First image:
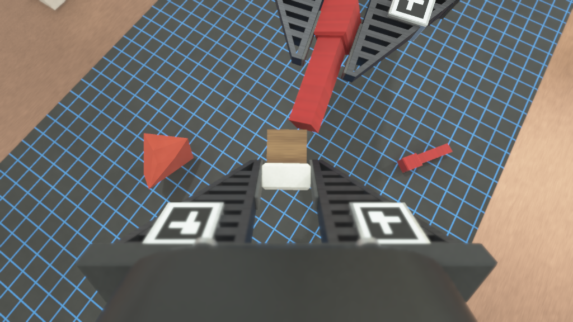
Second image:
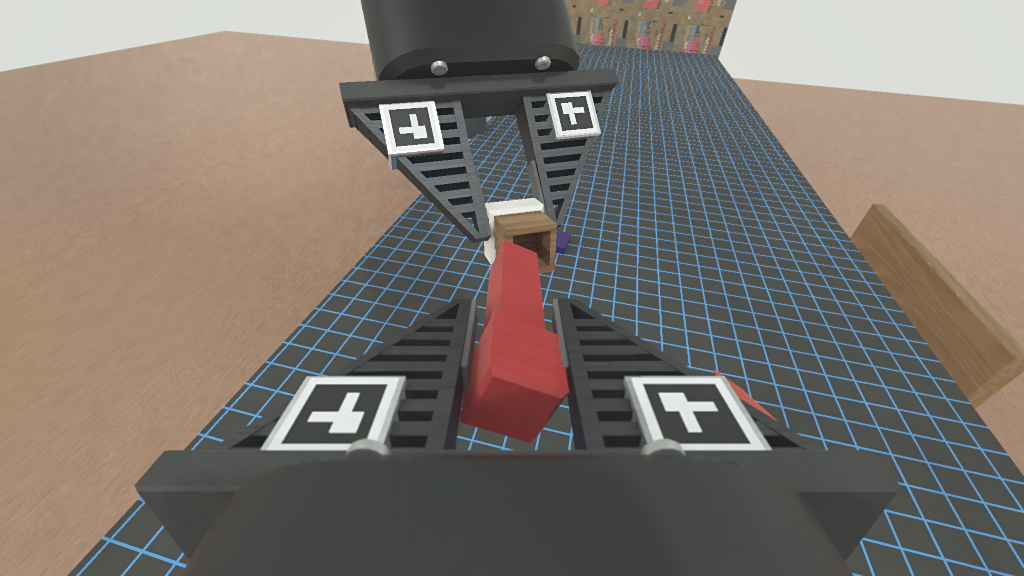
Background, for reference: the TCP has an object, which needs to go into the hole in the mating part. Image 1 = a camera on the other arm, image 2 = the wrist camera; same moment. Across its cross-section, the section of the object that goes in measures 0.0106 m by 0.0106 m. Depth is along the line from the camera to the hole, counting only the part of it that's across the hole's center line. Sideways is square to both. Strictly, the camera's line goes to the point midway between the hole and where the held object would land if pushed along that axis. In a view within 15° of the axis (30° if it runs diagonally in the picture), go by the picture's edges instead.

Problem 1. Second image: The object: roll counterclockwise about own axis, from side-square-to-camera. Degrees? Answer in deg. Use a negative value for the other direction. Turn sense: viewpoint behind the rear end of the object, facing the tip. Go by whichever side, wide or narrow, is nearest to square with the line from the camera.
-24
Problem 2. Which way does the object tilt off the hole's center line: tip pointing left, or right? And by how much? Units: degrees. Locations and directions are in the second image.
Right, 16 deg
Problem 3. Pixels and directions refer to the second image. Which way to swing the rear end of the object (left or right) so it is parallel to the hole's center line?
Right
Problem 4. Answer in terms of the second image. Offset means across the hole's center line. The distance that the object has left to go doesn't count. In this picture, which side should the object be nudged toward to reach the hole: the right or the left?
It should be nudged toward the right.
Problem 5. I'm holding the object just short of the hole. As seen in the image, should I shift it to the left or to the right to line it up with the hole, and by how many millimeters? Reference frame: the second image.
To the right, 6.2 mm
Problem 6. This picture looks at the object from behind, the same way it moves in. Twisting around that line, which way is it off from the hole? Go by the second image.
Clockwise.
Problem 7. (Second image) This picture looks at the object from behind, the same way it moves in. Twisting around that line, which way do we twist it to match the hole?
Counterclockwise.
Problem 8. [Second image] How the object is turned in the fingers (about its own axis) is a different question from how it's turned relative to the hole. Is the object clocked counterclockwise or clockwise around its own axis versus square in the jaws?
Clockwise
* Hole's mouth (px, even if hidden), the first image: x=287, y=133
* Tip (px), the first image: x=303, y=126
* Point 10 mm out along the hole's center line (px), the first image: x=287, y=110
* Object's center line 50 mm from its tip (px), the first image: x=339, y=24
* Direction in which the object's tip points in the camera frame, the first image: [-0.33, 0.94, -0.08]
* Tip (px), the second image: x=513, y=261
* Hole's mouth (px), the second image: x=531, y=251
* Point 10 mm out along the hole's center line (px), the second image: x=544, y=265
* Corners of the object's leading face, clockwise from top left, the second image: x=503, y=239, x=537, y=253, x=522, y=281, x=490, y=269
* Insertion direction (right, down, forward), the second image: [-0.31, -0.46, 0.83]
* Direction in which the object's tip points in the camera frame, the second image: [0.00, -0.52, 0.86]
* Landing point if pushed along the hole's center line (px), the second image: x=510, y=257
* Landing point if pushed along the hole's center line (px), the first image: x=303, y=133
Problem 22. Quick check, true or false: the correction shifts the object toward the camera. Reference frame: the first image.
True
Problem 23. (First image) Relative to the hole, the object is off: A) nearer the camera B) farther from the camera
B
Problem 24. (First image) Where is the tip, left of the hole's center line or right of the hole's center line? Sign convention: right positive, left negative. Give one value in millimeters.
7.0
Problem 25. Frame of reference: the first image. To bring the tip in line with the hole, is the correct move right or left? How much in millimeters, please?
Left, 7.0 mm
